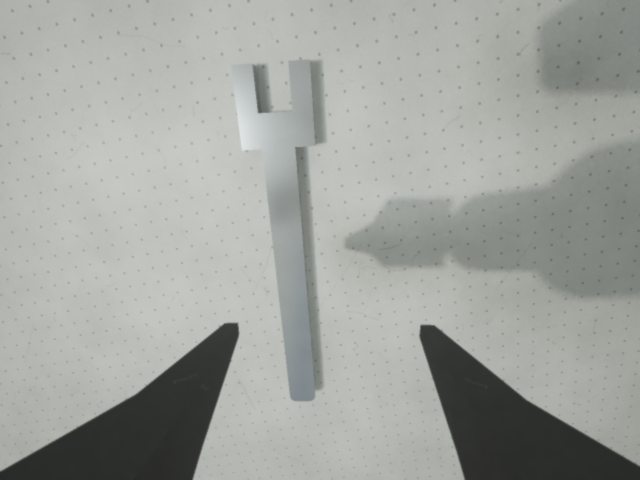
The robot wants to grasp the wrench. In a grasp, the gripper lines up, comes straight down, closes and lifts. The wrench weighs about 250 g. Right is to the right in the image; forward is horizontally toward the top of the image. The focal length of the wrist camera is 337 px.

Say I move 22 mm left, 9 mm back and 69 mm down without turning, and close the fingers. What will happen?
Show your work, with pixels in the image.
Open fingertips: (232, 268) and (346, 269)
Their height above the table: 5 mm
Way in: clear.
The fingers overlap it by 5 mm from their tips.
Width at the pads: 15 mm
Once gripped, the pads press on it head-on.
Weight: about 250 g
Center of mass: (289, 243), 15 mm horizontally from the middle of where it's gripped
The pads can hold that.
Answer: It's held firmly, and lifts cleanly.

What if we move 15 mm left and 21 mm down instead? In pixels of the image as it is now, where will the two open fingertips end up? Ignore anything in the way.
(215, 298) and (369, 299)

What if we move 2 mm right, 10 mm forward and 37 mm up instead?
(203, 384) and (470, 388)

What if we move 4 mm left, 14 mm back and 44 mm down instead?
(256, 299) and (386, 300)

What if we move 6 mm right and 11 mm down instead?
(262, 311) and (428, 312)
